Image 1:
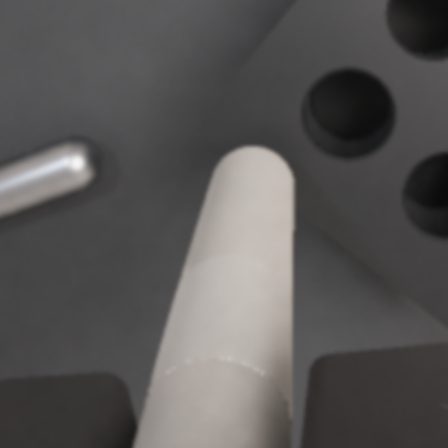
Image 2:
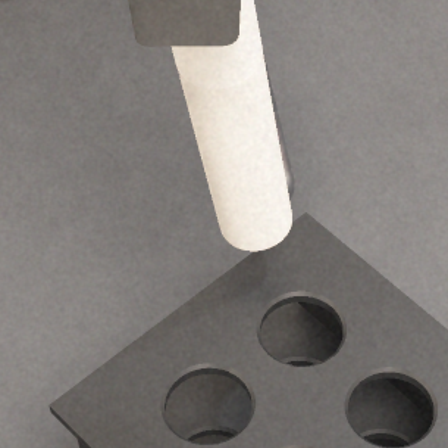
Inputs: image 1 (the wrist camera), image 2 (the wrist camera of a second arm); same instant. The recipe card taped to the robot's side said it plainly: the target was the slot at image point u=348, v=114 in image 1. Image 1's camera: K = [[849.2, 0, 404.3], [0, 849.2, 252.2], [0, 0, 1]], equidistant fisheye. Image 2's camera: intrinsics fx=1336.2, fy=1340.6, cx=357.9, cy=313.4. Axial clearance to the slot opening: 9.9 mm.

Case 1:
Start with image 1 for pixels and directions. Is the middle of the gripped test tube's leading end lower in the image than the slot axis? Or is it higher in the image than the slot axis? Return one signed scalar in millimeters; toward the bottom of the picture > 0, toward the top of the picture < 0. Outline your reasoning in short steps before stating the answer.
Tip at [252, 184], slot at [348, 114]
Gap along the axis ≈ 9.9 mm
Pushed straight in, it lands at [260, 173]
Its miss has a component of 57.1 px toward the bottom of the picture
Scale that way ≈ 5.56 px/mm
Offset = 57.1 / 5.56 = 10.3 mm
So: 10.3

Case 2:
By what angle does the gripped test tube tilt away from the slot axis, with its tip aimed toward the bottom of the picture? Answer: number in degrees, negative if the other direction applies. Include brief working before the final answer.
Tip at [252, 184]
50 mm back along its center line: [231, 320]
If it were straight, that would be at [195, 277]
The difference has a component of 44.9 px toward the bottom of the picture
At about 8.41 px/mm, that's 44.9 / 8.41 = 5.3 mm
Its back end leans asin(5.3 / 50) = 6° that way, so its tip points toward the top of the picture
So: -6

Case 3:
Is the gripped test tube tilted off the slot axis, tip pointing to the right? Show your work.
Tip at [252, 184]
50 mm back along its center line: [231, 320]
If it were straight, that would be at [195, 277]
The difference has a component of 31.7 px to the right
At about 8.68 px/mm, that's 31.7 / 8.68 = 3.7 mm
Its back end leans asin(3.7 / 50) = 4° that way, so its tip points to the left
So: no

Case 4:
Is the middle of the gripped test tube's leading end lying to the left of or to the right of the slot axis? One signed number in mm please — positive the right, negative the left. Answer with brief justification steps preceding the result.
Tip at [252, 184], slot at [348, 114]
Gap along the axis ≈ 9.9 mm
Pushed straight in, it lands at [260, 173]
Its miss has a component of 90.1 px to the left
Scale that way ≈ 5.62 px/mm
Offset = 90.1 / 5.62 = 16.0 mm
So: -16.0

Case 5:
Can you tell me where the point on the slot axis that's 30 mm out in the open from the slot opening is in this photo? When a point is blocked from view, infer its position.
[344, 141]

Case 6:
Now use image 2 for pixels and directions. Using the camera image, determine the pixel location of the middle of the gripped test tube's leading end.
[256, 223]

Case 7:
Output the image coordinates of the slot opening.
[301, 328]

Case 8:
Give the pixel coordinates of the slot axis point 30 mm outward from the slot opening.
[304, 230]

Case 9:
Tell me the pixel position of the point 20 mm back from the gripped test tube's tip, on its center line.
[242, 158]

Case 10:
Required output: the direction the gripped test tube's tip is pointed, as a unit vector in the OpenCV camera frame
[0.06, 0.50, 0.86]

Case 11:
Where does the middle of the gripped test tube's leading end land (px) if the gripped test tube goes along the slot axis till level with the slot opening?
[257, 254]
